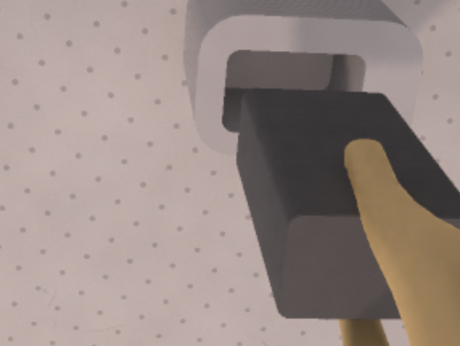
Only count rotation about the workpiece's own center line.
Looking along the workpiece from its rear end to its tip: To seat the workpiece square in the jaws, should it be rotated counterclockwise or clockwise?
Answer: counterclockwise
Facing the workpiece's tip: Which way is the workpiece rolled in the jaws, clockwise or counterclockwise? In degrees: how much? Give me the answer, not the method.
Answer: counterclockwise, 3°
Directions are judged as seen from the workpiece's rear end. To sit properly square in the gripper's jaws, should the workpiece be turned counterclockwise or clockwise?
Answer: counterclockwise
